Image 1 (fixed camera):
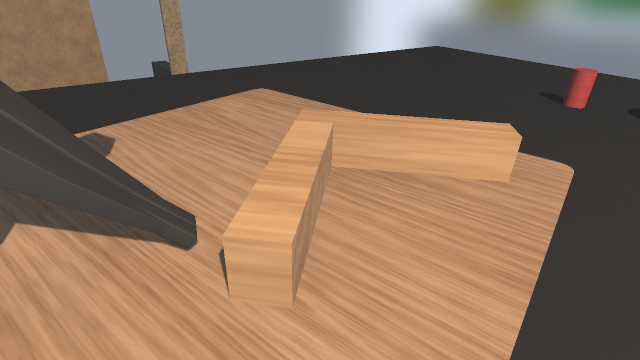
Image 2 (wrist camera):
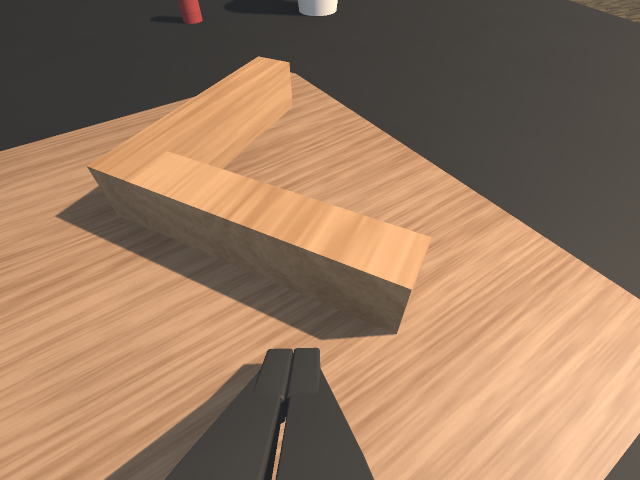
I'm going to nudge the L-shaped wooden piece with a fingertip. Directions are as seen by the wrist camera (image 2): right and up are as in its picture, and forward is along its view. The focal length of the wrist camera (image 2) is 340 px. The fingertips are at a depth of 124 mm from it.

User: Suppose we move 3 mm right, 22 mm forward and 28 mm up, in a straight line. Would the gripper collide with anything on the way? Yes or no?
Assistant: Yes

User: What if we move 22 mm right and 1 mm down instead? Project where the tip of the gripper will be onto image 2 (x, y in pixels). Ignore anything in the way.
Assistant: (354, 361)

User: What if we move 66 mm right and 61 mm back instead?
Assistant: (622, 471)

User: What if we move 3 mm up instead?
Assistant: (293, 350)
